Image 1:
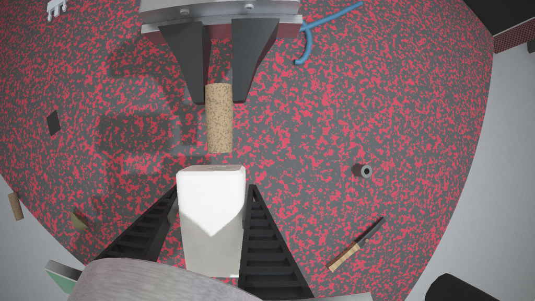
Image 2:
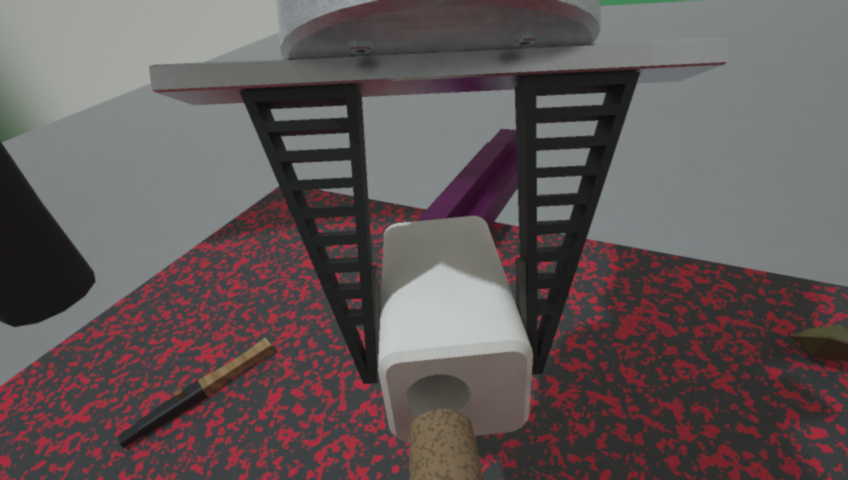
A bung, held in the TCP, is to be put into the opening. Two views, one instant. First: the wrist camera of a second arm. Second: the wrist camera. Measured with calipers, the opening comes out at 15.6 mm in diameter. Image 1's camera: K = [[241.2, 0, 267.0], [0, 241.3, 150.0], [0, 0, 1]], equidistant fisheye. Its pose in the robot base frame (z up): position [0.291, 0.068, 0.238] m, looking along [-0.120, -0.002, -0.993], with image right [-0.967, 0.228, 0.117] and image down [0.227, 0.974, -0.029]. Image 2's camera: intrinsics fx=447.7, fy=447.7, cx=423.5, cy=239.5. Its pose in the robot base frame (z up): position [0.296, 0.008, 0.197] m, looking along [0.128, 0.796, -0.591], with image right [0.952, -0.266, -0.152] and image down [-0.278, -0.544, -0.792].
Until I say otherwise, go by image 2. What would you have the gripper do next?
It's lined up and straight, so slide it straight in.
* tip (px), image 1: [219, 152]
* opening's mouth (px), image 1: [220, 167]
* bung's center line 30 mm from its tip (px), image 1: [219, 97]
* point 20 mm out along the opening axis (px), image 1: [219, 131]
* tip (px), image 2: [441, 429]
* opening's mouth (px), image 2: [437, 397]
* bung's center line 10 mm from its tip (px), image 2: [445, 473]
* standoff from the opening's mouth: 0.87 cm
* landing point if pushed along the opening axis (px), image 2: [437, 396]
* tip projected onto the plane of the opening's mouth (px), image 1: [220, 168]
